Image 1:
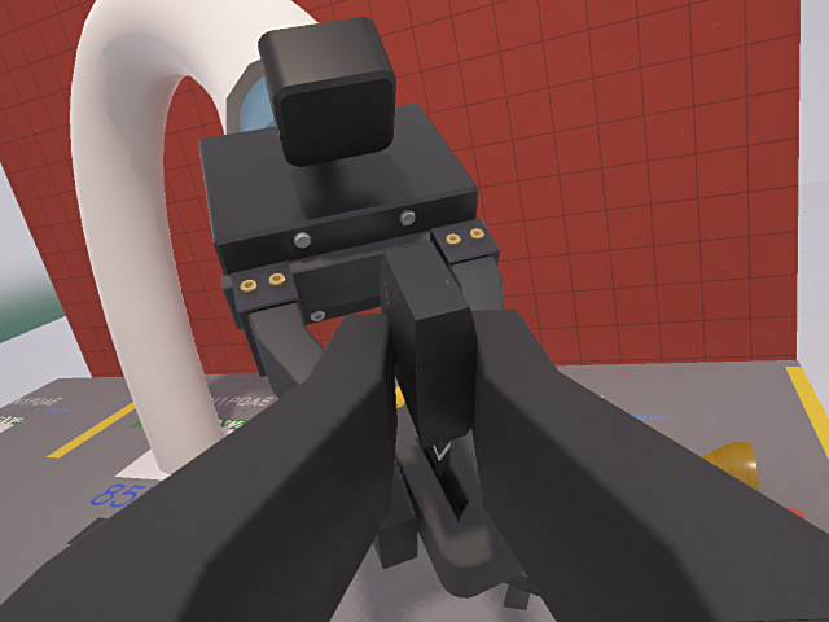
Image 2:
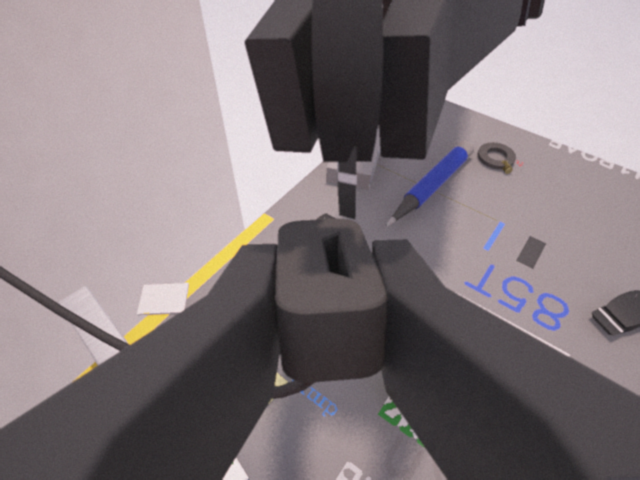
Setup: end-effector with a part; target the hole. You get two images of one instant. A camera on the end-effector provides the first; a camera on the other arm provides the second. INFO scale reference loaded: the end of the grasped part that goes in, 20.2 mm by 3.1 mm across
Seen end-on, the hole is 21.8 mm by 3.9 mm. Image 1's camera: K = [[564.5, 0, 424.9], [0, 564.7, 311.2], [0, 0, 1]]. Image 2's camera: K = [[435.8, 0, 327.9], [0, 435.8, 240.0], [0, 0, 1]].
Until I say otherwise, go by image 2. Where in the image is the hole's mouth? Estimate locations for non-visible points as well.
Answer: (334, 253)

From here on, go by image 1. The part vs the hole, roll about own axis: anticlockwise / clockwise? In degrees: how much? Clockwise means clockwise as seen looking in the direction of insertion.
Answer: clockwise, 5.3 deg

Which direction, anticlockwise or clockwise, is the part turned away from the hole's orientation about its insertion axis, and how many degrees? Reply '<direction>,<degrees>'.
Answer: clockwise,5.3

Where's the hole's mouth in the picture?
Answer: (444, 474)

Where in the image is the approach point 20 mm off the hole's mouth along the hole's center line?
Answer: (443, 420)

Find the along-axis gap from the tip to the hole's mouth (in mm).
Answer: 12.5 mm

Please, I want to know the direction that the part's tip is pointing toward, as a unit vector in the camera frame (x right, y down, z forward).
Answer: [0.03, 0.73, 0.68]

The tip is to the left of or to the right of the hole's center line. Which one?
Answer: left

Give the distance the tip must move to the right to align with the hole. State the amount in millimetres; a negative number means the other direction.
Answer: 2.8

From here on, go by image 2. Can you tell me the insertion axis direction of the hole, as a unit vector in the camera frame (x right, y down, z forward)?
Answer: [0.02, 0.91, 0.42]

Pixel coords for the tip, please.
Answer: (345, 202)

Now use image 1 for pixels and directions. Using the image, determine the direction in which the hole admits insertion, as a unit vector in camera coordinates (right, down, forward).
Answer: [0.03, 0.73, 0.68]

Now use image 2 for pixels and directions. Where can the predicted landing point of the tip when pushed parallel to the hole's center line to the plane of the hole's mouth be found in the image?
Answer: (345, 257)

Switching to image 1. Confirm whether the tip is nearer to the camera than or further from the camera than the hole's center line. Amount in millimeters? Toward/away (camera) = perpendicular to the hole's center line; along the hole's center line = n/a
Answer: further, 1.2 mm

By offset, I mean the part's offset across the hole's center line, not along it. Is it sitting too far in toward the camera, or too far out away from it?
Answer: Too far out away from it

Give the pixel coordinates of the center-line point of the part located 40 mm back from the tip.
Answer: (425, 294)

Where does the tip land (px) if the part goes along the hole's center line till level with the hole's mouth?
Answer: (431, 469)

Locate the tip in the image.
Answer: (430, 437)

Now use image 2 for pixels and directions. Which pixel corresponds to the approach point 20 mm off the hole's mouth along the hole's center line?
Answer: (333, 164)

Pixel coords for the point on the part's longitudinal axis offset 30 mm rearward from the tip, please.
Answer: (345, 40)

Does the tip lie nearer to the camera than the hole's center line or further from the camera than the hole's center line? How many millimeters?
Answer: nearer, 1.9 mm

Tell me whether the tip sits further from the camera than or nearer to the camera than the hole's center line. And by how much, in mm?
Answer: nearer, 1.9 mm
